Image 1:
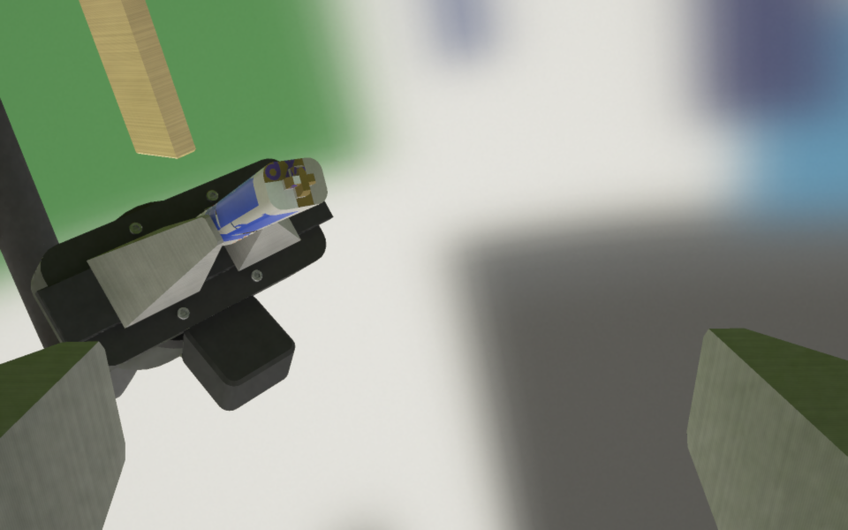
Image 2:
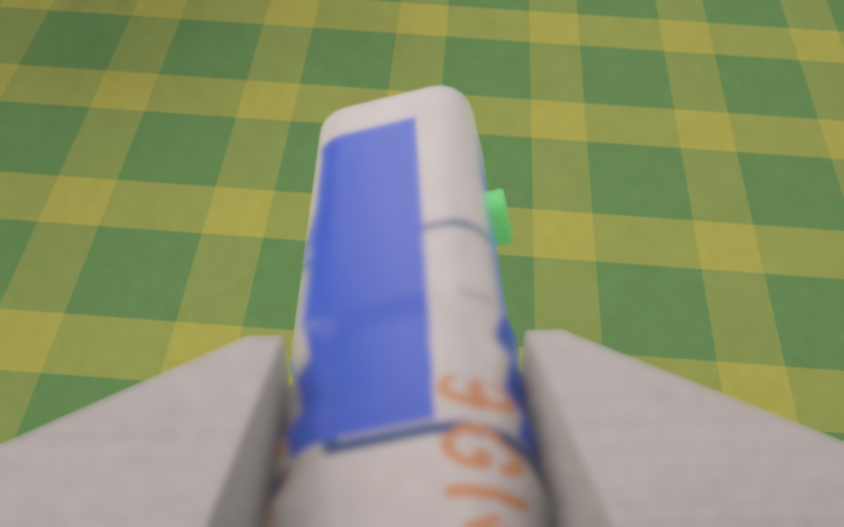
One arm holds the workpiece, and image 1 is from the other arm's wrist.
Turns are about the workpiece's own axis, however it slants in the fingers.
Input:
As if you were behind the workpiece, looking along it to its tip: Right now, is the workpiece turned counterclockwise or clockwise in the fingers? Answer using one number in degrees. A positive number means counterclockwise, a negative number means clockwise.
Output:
13

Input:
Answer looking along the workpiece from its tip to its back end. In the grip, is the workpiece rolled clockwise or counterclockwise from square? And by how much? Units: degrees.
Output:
13° clockwise

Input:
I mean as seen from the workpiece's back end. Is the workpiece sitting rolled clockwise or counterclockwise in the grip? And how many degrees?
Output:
13° counterclockwise

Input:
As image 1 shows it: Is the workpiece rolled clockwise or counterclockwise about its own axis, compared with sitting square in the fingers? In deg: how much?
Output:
13° clockwise
